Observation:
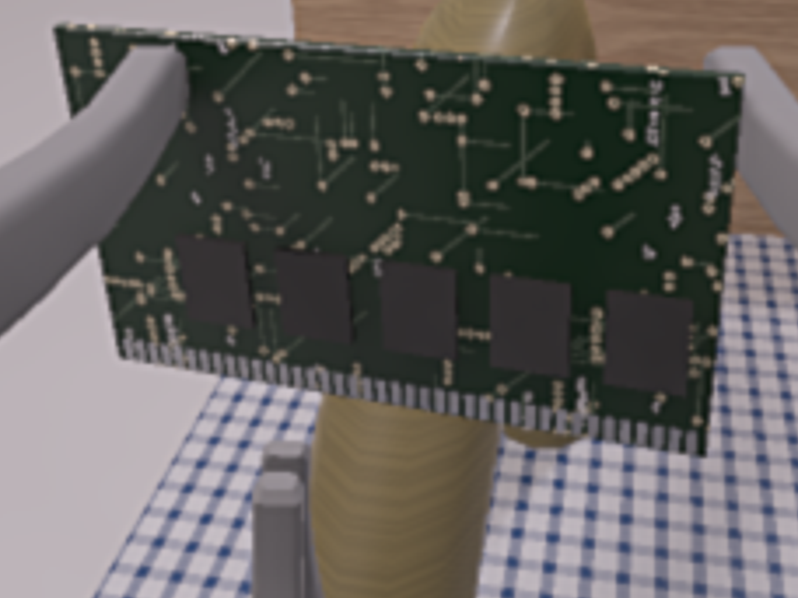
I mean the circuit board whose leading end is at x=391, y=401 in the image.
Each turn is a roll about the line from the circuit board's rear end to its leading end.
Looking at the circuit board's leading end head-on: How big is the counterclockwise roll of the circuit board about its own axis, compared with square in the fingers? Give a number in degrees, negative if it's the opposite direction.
16
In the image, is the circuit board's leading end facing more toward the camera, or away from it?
Away
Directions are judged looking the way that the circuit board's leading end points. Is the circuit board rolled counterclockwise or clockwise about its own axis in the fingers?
Clockwise
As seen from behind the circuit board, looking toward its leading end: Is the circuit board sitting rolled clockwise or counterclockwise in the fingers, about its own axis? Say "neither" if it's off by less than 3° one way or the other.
Clockwise
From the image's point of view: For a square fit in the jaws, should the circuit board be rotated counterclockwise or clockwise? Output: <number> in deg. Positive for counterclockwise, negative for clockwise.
16
